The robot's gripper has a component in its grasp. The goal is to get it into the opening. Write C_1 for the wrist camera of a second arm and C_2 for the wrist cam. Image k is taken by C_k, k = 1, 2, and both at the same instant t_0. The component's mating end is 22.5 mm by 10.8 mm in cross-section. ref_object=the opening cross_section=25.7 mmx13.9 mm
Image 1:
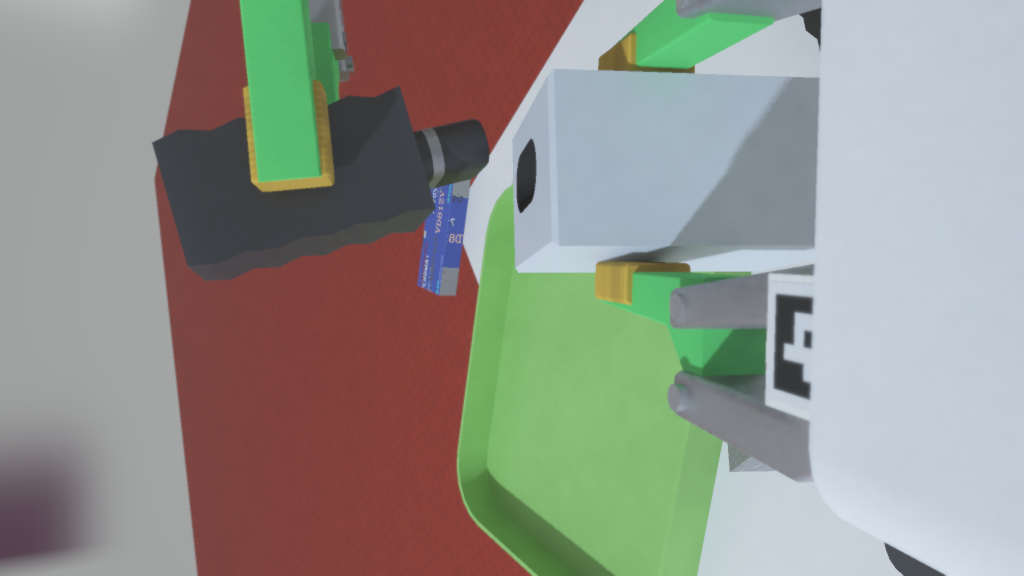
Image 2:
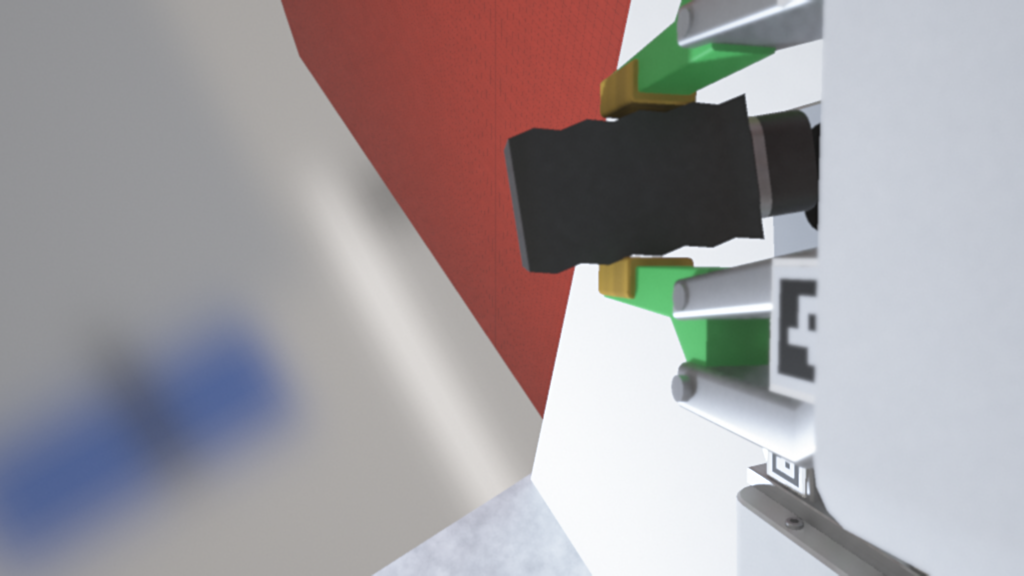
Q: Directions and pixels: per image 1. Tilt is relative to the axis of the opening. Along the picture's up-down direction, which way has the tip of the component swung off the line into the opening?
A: Upward
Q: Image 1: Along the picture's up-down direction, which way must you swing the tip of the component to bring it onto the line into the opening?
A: Downward
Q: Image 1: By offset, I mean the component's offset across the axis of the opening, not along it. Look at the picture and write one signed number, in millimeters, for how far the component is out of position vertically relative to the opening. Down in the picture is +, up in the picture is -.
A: -6 mm
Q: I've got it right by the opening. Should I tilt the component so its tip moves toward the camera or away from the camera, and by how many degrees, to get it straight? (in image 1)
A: Tip toward the camera, 10.8°
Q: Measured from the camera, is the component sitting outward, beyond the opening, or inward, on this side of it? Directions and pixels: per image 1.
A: Outward
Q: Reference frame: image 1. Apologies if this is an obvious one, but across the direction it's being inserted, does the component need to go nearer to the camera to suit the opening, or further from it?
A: nearer
